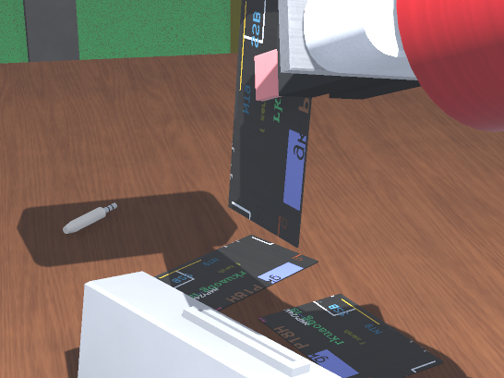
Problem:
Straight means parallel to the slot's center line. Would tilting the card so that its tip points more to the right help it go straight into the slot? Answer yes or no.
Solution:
no

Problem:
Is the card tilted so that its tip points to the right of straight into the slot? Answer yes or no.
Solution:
yes

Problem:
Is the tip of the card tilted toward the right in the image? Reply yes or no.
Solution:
yes

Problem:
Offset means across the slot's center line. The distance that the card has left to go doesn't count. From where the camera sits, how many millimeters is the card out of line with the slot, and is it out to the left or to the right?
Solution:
0.9 mm, to the right
